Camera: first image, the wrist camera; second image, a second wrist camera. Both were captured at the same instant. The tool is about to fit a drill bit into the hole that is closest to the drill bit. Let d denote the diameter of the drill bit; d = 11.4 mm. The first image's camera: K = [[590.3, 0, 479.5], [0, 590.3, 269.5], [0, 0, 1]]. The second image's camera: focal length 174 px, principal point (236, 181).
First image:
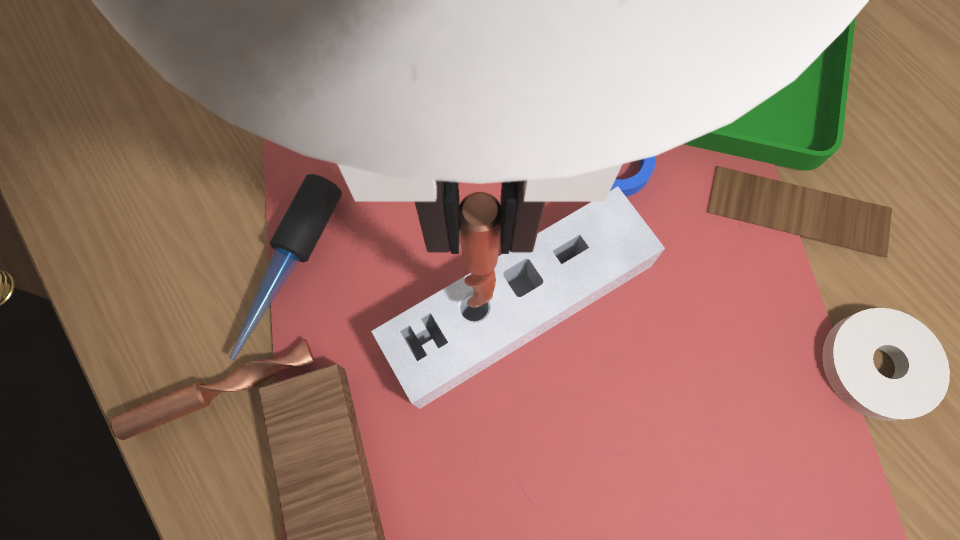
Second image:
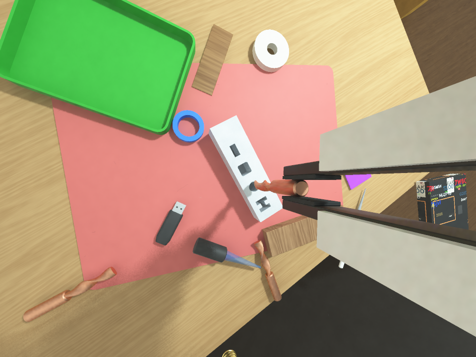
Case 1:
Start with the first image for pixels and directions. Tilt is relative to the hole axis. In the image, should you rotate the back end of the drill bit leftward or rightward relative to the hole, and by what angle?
Leftward, 2°
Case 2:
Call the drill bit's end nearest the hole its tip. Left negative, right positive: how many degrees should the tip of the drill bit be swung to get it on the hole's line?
2°
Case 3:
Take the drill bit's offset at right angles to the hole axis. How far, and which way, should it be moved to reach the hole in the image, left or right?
2.8 mm left
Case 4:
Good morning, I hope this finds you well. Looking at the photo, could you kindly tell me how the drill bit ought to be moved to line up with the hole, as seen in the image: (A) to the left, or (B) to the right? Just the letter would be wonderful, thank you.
A
